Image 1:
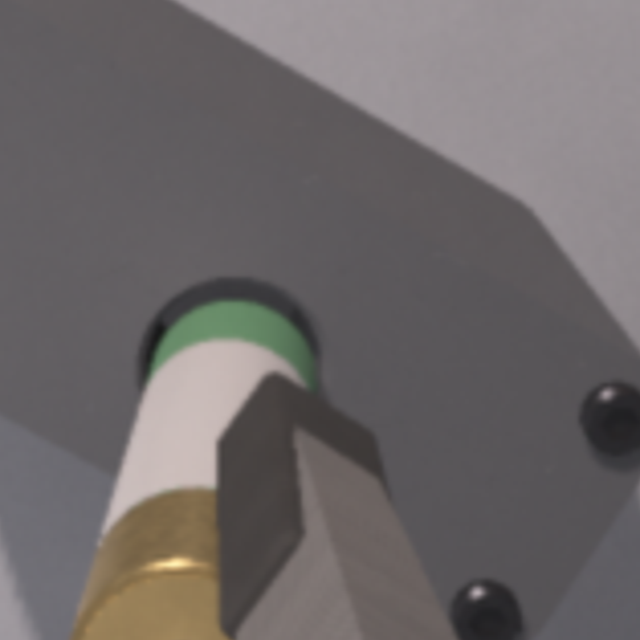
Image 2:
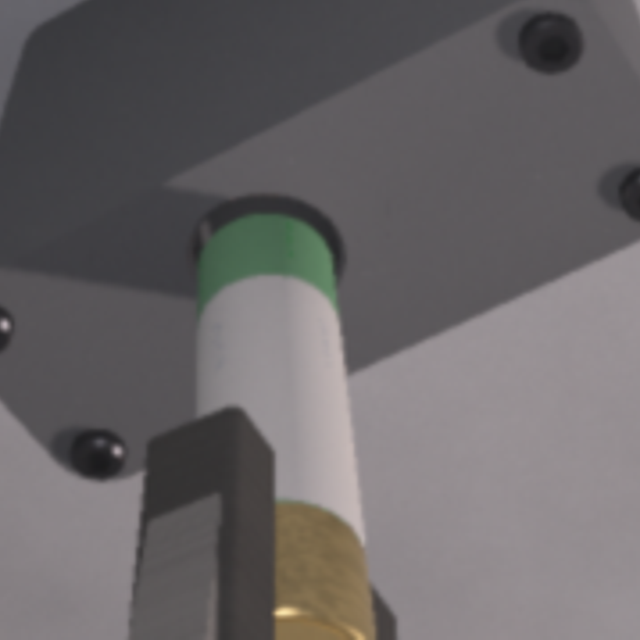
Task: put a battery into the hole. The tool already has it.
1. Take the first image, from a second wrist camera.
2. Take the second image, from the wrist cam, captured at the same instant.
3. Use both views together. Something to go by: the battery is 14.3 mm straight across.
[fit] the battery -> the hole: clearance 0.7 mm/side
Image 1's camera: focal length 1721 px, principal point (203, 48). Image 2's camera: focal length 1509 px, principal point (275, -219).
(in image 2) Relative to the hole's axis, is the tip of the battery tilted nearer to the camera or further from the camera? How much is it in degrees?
further, 5 degrees
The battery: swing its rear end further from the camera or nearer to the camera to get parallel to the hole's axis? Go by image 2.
further
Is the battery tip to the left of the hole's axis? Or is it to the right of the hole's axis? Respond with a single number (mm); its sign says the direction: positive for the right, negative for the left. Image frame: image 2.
0
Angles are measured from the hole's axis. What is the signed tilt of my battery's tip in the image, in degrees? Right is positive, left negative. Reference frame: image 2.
-3°
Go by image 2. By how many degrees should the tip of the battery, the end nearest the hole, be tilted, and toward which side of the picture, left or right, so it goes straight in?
3° to the right
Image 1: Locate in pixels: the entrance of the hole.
(234, 370)
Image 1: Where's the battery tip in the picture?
(234, 378)
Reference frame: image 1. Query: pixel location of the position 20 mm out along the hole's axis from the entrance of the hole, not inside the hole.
(243, 465)
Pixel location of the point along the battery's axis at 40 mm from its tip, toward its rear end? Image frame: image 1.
(198, 597)
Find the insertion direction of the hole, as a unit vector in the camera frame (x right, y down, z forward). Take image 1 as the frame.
[-0.02, -0.18, 0.98]
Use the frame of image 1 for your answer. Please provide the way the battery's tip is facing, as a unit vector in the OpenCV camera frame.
[0.08, -0.16, 0.98]
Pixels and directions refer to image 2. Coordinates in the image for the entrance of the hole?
(266, 257)
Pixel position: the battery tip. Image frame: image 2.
(265, 269)
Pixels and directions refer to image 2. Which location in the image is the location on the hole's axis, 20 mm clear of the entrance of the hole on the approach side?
(260, 401)
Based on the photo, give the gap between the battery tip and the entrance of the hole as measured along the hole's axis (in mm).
2 mm
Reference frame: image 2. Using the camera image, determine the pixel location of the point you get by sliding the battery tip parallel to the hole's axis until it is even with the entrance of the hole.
(265, 257)
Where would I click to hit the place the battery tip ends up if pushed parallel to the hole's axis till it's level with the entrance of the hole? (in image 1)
(234, 371)
